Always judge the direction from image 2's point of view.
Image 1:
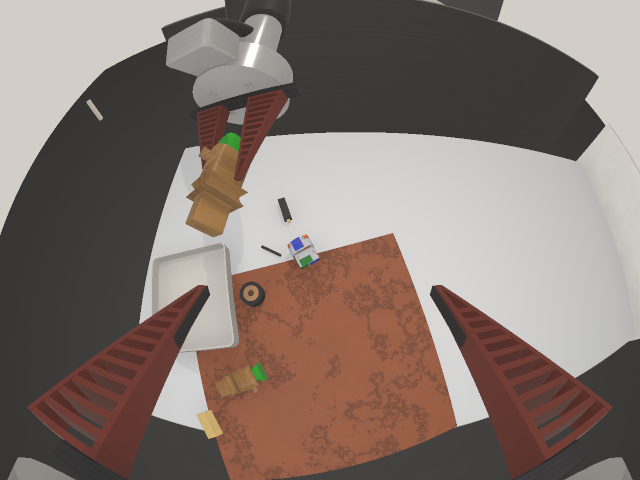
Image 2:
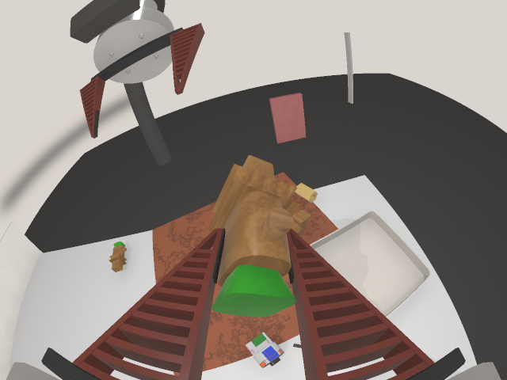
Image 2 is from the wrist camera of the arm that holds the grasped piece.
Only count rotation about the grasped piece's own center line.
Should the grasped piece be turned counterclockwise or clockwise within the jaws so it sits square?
Counterclockwise

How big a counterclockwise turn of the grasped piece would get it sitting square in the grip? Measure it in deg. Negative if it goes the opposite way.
25
